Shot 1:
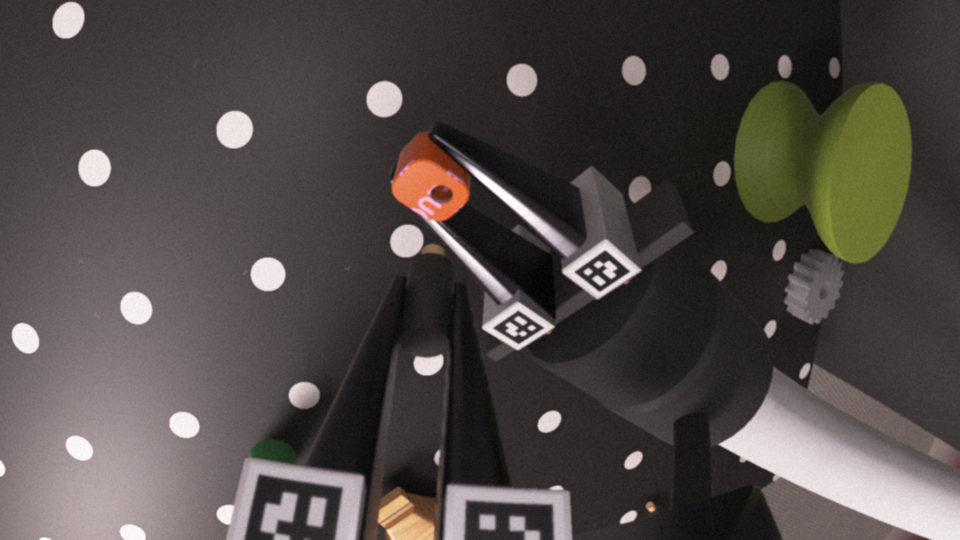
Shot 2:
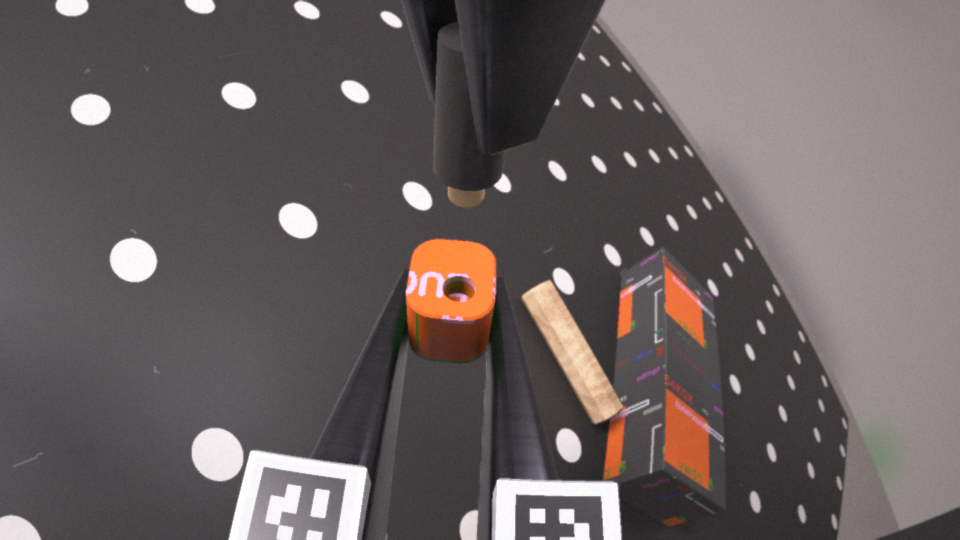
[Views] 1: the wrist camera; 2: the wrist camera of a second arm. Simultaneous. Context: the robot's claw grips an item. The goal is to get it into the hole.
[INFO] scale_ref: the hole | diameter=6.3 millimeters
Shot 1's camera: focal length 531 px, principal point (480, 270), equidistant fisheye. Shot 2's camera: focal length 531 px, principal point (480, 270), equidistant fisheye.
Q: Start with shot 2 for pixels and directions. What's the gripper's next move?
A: It's lined up and straight, so push it straight in.
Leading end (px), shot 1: (433, 252)
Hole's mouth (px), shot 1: (441, 194)
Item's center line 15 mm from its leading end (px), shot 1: (428, 298)
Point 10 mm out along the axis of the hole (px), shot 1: (438, 217)
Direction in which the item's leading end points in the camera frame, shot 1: [0.01, -0.71, 0.71]
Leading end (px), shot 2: (465, 195)
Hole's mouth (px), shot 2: (459, 288)
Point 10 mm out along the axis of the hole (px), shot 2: (462, 252)
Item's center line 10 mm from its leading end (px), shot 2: (470, 145)
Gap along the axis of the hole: 23.3 mm
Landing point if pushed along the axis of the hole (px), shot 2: (458, 287)
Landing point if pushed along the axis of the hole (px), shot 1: (440, 194)
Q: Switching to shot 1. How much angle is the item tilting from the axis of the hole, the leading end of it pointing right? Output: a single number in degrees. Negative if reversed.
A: -1
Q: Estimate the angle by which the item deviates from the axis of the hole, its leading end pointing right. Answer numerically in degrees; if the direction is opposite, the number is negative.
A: -1
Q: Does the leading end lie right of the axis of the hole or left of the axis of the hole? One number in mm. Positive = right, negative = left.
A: -0.2
